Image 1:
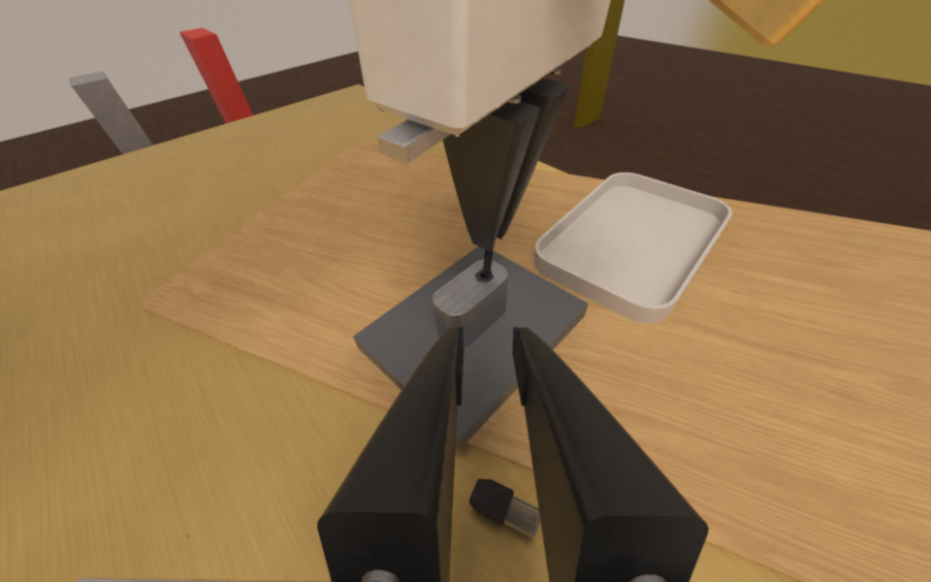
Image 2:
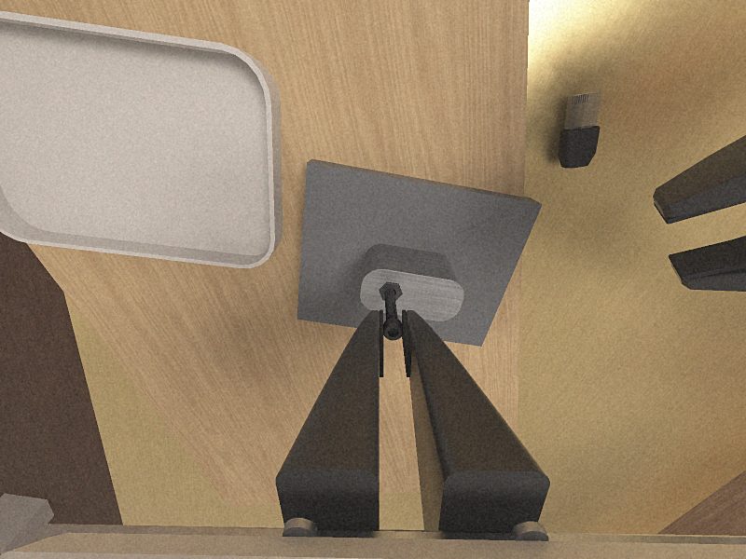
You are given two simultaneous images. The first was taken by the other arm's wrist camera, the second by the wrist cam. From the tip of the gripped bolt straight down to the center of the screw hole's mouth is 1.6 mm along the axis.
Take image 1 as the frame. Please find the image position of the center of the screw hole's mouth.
(484, 275)

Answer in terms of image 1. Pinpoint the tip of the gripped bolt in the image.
(486, 273)

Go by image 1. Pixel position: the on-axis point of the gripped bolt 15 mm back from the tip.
(488, 255)

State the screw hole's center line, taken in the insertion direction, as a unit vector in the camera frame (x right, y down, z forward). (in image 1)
[0.05, 0.69, 0.72]

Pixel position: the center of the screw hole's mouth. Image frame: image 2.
(390, 292)

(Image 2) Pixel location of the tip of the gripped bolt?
(389, 292)

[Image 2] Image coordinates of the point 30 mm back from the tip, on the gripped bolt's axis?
(392, 323)

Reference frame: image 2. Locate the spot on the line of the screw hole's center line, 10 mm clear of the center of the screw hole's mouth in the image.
(391, 303)

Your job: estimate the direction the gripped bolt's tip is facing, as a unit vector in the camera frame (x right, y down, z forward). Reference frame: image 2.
[0.01, -0.38, 0.92]

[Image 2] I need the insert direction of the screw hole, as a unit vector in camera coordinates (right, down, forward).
[0.02, -0.47, 0.88]

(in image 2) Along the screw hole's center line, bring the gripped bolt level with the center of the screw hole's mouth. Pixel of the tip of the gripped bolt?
(389, 290)

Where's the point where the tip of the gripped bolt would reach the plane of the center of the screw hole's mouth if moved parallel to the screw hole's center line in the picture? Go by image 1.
(486, 275)

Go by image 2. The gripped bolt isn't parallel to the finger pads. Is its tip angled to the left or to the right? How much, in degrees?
Left, 1°

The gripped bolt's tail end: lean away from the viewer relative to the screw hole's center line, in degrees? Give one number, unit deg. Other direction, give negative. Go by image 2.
-5

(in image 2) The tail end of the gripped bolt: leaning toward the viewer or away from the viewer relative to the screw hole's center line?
Toward

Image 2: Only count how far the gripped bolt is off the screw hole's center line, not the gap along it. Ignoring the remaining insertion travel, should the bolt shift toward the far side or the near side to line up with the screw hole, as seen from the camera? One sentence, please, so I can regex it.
It should shift toward the far side.

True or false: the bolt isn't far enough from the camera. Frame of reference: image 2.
True
